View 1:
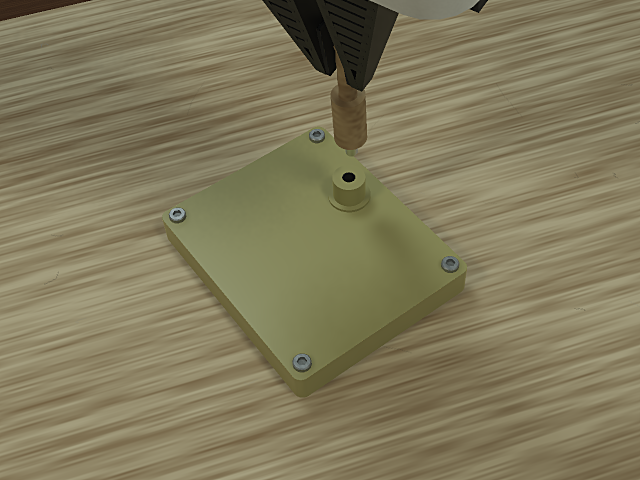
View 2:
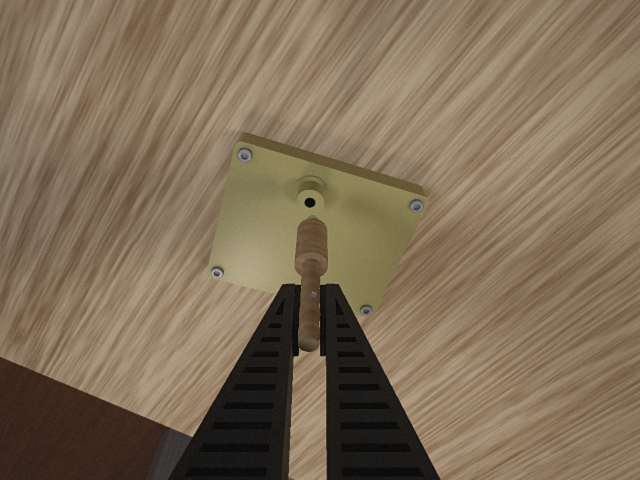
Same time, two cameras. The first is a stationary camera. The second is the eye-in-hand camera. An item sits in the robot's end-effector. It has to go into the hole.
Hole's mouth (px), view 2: [309, 202]
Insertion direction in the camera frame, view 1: [0.04, 0.60, 0.80]
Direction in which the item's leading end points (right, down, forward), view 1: [0.07, 0.56, 0.83]
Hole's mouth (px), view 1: [348, 177]
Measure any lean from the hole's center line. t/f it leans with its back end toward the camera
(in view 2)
false
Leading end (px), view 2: [312, 218]
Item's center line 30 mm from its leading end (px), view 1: [348, 97]
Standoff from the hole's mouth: 15 mm
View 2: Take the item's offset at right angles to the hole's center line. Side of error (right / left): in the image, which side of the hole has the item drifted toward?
Right
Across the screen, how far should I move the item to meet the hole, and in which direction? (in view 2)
2 mm to the left
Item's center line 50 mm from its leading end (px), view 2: [310, 301]
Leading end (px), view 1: [351, 152]
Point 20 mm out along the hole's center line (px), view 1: [347, 141]
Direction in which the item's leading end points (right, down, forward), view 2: [0.00, -0.57, 0.82]
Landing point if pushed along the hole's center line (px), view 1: [352, 179]
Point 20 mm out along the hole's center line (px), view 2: [308, 224]
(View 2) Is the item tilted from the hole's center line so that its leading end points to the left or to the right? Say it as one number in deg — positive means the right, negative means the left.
-1
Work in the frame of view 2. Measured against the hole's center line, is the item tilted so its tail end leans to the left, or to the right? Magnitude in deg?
Right, 1 degree
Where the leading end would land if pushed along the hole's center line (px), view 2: [313, 202]
